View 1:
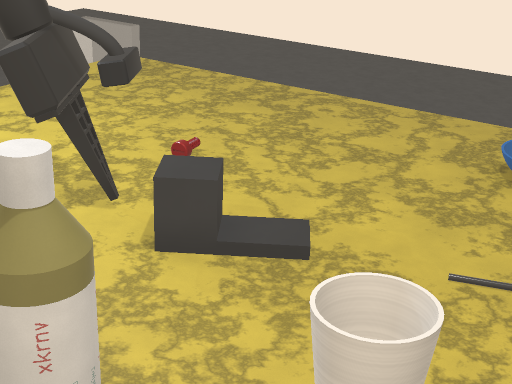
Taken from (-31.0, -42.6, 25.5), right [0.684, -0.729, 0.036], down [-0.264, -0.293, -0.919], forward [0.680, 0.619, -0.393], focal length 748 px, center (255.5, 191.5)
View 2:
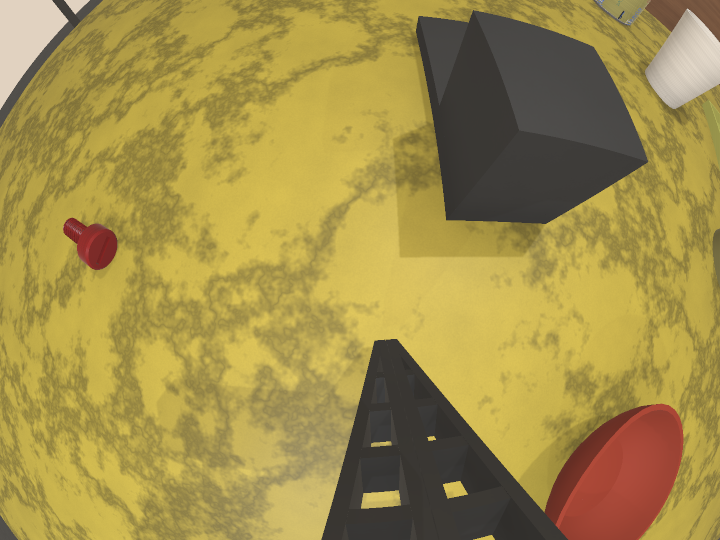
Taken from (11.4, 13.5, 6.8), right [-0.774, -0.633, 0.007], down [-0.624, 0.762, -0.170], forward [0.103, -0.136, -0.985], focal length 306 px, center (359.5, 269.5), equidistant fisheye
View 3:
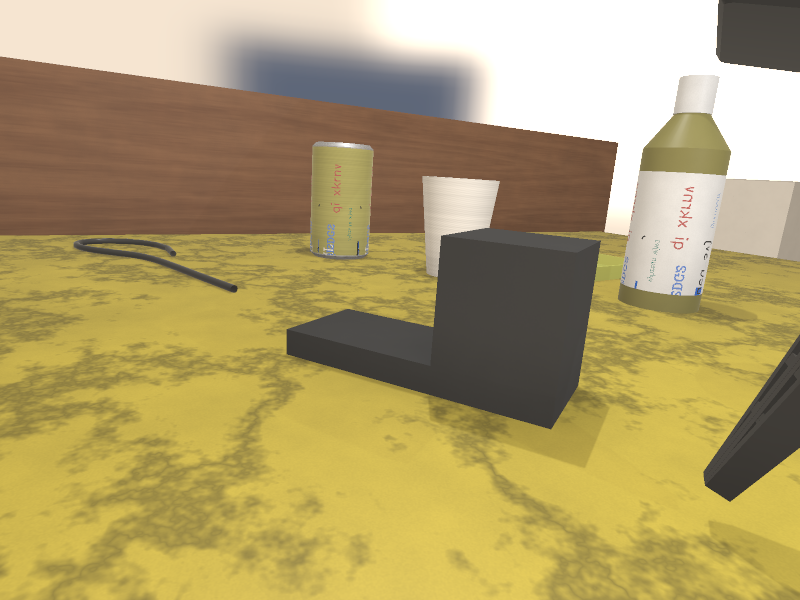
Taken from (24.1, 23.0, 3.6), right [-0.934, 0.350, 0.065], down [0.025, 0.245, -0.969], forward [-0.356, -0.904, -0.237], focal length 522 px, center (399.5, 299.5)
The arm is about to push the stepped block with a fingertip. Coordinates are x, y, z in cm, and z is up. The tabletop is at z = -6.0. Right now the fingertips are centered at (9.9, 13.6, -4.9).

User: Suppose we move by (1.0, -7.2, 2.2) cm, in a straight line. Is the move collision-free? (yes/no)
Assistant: no

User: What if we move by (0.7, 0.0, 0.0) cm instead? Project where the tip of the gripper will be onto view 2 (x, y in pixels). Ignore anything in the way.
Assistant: (372, 336)

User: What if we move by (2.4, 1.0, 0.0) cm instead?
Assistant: (320, 329)
